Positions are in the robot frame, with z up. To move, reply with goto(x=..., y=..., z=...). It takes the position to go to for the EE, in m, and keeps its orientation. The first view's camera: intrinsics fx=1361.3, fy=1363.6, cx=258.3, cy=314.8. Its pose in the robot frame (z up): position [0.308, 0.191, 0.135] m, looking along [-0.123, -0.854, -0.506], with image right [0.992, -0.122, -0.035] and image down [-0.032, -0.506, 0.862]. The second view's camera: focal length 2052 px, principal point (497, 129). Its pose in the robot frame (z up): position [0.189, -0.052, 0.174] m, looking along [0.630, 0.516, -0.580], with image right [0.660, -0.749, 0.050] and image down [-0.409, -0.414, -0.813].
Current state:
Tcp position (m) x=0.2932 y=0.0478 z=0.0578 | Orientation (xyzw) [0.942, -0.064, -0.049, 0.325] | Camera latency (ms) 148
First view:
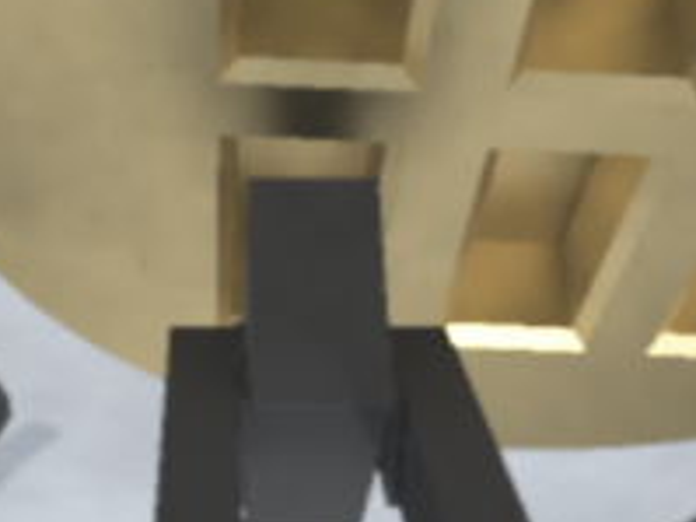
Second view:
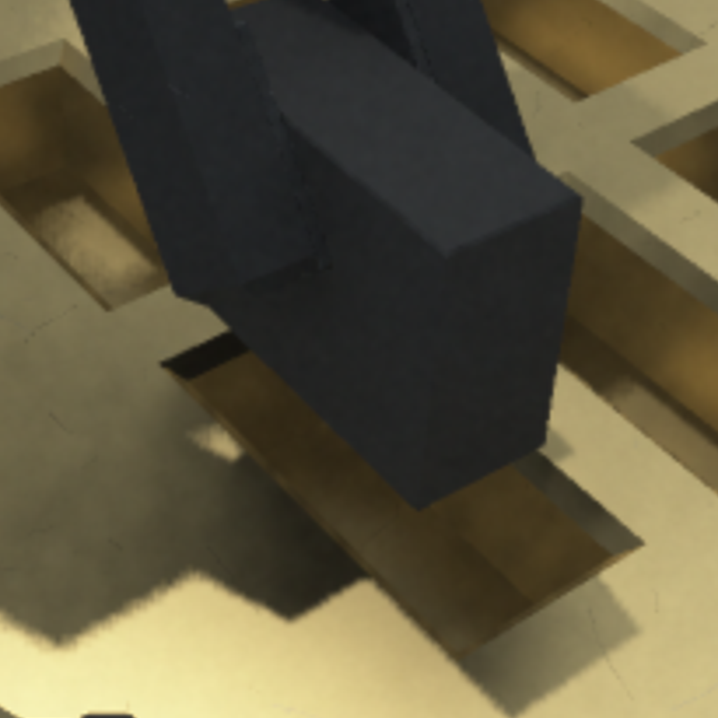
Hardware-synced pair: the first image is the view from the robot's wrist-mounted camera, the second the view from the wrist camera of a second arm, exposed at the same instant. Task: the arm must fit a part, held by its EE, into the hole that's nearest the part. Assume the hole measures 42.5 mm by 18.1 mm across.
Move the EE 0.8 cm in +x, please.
goto(x=0.3012, y=0.0478, z=0.0578)
